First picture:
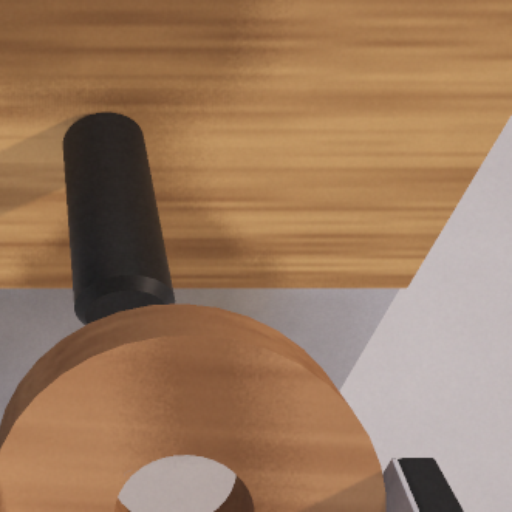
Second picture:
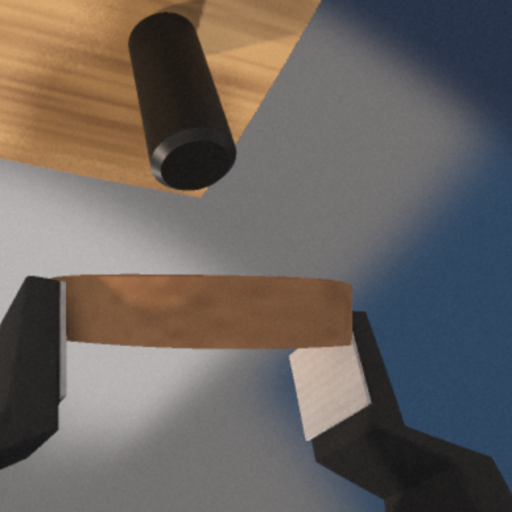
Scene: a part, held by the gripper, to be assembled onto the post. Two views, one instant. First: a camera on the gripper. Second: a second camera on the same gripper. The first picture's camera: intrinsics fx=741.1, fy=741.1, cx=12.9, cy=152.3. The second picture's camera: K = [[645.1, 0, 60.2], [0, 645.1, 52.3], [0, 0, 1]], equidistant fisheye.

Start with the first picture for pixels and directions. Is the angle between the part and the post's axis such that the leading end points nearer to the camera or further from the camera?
further
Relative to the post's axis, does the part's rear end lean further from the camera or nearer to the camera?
nearer
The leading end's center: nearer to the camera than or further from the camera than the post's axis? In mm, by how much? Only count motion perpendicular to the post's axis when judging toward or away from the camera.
1.7 mm nearer
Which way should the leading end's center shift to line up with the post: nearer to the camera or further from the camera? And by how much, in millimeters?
1.7 mm further
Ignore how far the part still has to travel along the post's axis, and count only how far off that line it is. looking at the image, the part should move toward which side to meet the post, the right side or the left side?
the left side
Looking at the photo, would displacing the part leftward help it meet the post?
Yes
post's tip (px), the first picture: [125, 314]
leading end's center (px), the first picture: [172, 469]
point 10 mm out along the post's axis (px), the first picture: [132, 369]
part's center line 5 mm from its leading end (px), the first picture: [178, 494]
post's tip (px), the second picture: [195, 166]
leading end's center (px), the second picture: [199, 289]
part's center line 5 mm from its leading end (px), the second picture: [197, 320]
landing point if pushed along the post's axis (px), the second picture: [175, 172]
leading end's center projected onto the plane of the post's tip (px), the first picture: [146, 306]
